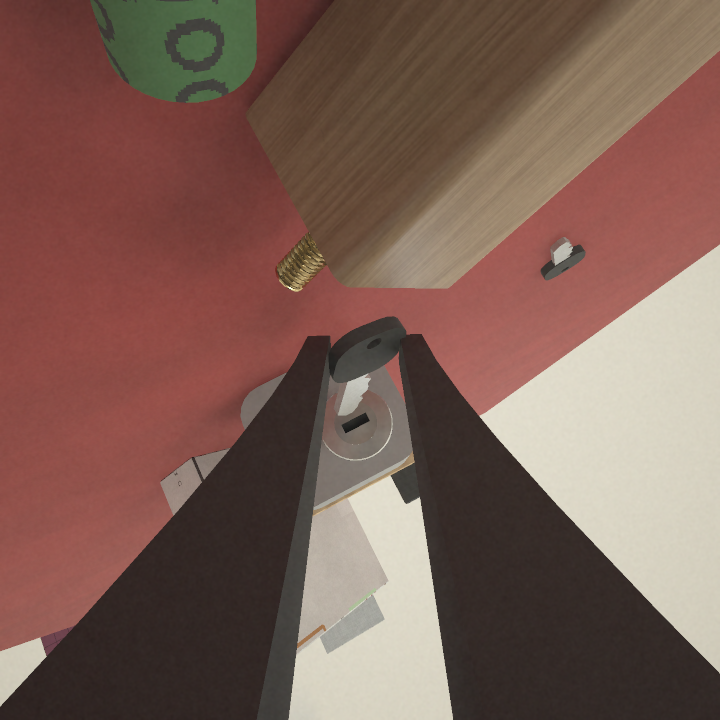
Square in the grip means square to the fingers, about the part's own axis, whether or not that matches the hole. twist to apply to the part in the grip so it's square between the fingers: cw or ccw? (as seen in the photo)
cw

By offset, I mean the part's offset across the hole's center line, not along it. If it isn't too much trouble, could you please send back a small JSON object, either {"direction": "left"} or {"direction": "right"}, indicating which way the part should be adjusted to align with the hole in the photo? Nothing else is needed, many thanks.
{"direction": "right"}

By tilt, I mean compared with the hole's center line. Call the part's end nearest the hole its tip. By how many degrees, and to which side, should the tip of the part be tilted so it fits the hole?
9.8° to the right

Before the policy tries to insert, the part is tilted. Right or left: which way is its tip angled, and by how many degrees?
Left, 9.8 degrees

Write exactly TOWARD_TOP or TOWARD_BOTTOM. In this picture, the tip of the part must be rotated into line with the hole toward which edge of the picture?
TOWARD_TOP

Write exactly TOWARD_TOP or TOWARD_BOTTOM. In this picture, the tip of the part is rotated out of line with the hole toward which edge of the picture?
TOWARD_BOTTOM
